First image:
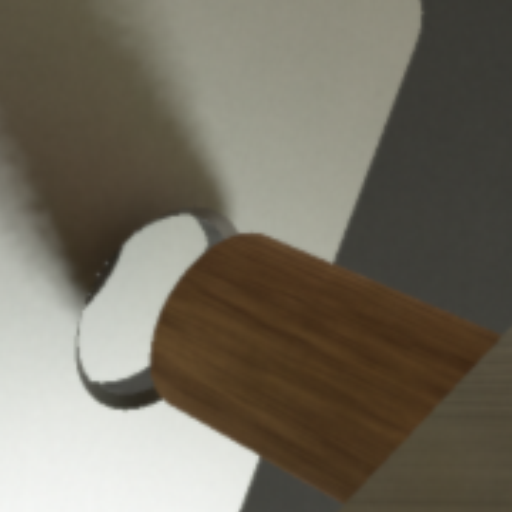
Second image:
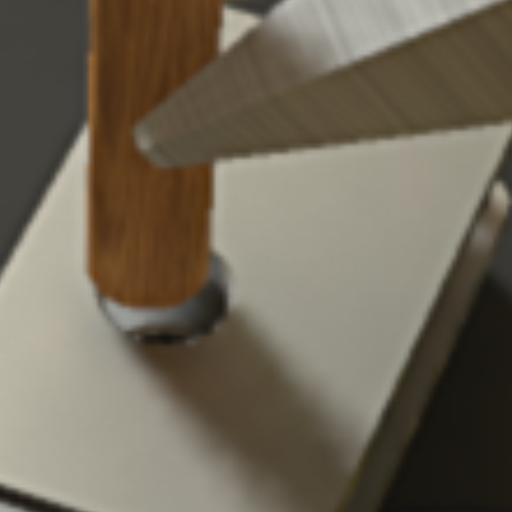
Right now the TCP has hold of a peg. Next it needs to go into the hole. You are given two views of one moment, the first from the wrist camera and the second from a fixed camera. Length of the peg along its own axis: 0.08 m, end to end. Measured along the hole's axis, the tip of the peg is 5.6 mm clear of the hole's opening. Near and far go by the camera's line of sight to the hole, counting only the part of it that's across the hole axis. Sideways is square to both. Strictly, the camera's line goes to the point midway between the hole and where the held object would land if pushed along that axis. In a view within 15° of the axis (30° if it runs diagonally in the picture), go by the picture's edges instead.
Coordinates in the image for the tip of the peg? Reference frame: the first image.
(226, 320)
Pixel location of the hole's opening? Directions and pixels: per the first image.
(167, 307)
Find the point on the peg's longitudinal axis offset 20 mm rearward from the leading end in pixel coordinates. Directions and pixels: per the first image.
(371, 392)
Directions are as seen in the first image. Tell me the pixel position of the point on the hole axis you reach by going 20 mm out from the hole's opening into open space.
(309, 377)
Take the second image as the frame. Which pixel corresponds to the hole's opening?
(166, 289)
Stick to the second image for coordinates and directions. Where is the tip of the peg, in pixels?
(147, 262)
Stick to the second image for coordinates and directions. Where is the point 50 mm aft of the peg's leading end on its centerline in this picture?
(156, 27)
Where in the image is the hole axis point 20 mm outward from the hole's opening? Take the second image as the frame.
(168, 199)
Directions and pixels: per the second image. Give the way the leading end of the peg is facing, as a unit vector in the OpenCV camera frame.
[-0.01, 0.73, 0.68]
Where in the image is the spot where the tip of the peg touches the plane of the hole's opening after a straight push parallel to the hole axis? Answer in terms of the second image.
(147, 287)
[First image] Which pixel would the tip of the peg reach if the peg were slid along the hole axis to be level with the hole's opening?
(189, 302)
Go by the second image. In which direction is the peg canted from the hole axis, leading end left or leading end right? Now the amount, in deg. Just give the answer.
left, 1°
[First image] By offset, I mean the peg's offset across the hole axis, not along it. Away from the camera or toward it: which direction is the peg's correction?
Toward the camera.
